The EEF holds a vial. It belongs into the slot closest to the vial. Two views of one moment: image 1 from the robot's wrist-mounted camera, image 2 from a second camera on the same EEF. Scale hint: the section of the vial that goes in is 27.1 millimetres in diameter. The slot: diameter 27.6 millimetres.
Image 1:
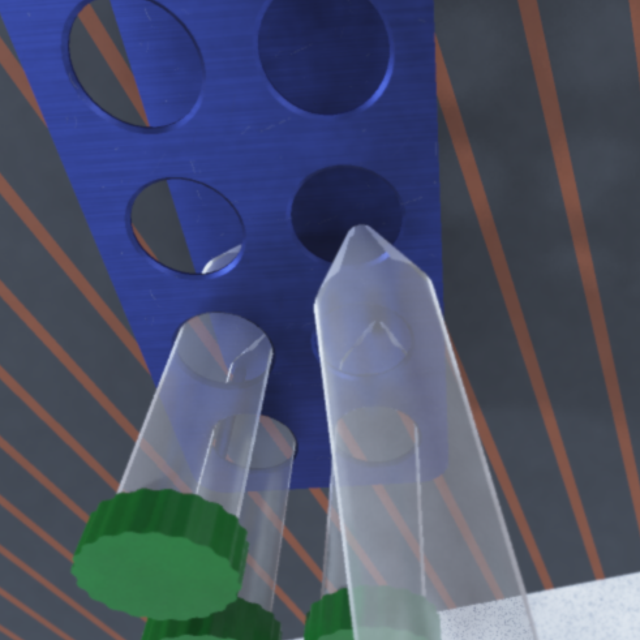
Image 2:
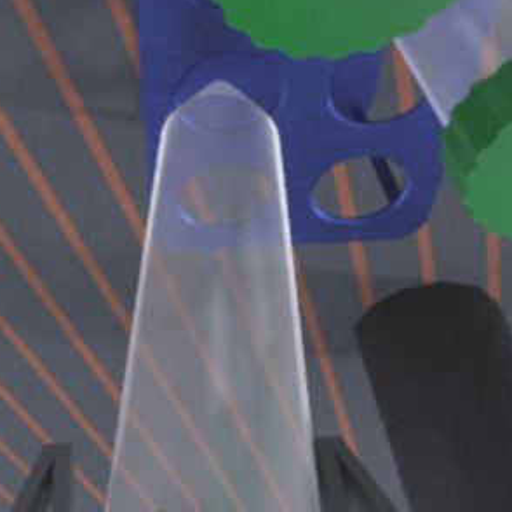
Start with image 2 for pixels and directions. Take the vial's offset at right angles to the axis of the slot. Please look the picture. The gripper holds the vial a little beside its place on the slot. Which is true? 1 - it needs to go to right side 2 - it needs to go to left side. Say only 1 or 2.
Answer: 1

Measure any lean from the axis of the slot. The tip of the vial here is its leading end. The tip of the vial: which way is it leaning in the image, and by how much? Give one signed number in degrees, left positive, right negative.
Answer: -6°

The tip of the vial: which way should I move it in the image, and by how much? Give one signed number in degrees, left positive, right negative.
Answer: 6°

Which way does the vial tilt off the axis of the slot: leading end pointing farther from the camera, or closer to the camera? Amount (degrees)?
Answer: 11 degrees farther

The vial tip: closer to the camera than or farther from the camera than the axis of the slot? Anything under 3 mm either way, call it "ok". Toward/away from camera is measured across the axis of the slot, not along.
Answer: closer

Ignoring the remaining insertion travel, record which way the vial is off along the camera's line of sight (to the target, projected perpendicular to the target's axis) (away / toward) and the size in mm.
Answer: Toward, 4 mm
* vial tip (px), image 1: (360, 235)
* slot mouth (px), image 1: (346, 220)
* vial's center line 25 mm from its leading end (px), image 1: (375, 306)
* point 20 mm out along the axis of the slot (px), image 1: (342, 265)
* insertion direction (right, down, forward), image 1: [-0.01, -0.62, 0.78]
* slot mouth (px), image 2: (231, 96)
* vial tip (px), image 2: (220, 91)
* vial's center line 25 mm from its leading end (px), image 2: (219, 146)
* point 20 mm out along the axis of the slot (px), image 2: (243, 148)
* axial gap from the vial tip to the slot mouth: 0.002 m
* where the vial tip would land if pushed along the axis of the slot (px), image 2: (219, 87)
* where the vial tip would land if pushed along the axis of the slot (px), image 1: (361, 231)
